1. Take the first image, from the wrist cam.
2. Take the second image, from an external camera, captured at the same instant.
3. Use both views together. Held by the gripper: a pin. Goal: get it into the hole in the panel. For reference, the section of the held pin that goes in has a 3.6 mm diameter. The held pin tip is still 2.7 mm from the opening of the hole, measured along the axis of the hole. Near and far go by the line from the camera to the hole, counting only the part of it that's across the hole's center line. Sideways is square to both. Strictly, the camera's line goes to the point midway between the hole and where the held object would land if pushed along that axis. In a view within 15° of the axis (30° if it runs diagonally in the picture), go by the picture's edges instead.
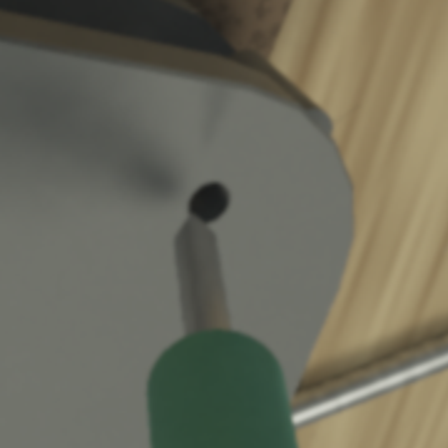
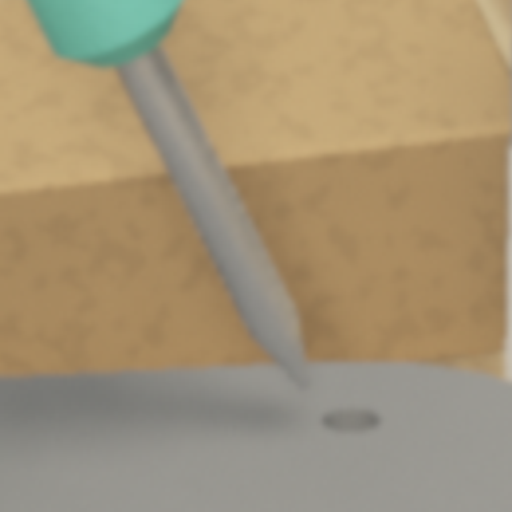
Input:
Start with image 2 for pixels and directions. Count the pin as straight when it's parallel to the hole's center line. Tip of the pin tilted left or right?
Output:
Right

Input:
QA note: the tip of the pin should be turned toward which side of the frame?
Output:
Left

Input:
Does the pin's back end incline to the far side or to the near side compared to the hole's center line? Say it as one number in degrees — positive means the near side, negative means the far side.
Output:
4

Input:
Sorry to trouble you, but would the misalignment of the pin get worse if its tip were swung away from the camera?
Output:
Yes

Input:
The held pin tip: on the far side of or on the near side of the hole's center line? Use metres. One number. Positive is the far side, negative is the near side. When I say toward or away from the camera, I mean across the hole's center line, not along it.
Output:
-0.0004

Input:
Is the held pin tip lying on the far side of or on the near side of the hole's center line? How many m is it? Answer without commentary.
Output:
near side, 0.0004 m

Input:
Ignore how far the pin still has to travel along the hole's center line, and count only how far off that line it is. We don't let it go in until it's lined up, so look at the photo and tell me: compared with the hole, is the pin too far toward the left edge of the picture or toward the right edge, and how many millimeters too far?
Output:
Toward the left edge, 3.1 mm

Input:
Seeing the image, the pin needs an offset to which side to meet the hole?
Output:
The right

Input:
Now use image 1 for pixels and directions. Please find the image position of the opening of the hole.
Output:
(209, 203)

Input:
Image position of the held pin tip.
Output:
(191, 216)

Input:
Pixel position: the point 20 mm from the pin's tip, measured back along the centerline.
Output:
(206, 325)

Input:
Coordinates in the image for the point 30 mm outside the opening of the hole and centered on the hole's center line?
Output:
(385, 391)

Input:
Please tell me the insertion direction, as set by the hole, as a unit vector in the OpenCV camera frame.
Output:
[-0.40, -0.43, 0.81]

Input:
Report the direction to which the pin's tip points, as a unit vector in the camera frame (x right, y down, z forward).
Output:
[-0.03, -0.36, 0.93]

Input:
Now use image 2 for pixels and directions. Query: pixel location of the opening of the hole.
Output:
(350, 420)

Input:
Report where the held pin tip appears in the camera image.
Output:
(305, 387)

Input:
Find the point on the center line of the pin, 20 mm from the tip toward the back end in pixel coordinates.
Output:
(183, 146)

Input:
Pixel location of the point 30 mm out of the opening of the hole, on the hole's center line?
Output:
(341, 9)

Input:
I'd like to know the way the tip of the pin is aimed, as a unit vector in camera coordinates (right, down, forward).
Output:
[0.42, 0.82, 0.38]

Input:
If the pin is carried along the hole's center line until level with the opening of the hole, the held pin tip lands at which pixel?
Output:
(306, 423)

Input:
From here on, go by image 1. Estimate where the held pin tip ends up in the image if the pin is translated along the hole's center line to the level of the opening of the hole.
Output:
(177, 200)
